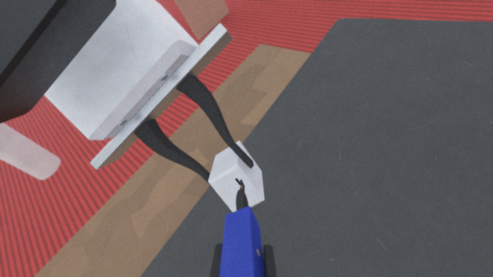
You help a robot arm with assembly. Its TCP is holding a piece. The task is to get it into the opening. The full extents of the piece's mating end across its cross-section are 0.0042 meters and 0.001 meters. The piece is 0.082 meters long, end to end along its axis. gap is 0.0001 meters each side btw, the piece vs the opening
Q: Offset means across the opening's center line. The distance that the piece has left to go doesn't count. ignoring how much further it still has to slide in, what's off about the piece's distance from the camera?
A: it's too close
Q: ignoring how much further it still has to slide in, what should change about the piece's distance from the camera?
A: make it farther
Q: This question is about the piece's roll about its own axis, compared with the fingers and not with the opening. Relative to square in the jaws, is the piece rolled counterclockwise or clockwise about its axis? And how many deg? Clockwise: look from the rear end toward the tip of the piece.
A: Hard to tell from this view: probably between 18 degrees counterclockwise and 53 degrees counterclockwise. A closer look or another angle would help.
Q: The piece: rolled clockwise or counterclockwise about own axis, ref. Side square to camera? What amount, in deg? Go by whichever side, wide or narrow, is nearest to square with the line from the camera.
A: Hard to tell from this view: somewhere between 12 degrees counterclockwise and 47 degrees counterclockwise. A closer look or another angle would help.
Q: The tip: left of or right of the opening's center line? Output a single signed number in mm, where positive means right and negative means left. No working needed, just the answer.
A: 2
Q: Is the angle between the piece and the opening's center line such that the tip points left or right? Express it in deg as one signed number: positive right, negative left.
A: -1
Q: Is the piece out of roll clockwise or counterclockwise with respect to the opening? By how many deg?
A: Can't tell exactly from this view: somewhere between 18 degrees clockwise and 17 degrees counterclockwise. A closer look or another angle would help.
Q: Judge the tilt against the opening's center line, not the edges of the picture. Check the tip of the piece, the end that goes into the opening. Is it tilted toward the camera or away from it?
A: Away from it
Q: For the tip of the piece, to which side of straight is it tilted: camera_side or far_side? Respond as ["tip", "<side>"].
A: ["tip", "far_side"]
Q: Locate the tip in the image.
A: x=242, y=182
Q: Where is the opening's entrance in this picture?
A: x=238, y=181
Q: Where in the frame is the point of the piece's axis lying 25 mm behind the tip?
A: x=242, y=207
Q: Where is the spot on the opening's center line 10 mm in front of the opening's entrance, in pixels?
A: x=237, y=190
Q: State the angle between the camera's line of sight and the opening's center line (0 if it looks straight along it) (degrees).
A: 29
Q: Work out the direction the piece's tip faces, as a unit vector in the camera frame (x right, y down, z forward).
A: [-0.01, -0.28, 0.96]
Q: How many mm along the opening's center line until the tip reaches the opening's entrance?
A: 4 mm
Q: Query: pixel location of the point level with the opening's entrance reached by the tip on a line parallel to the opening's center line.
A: x=242, y=178
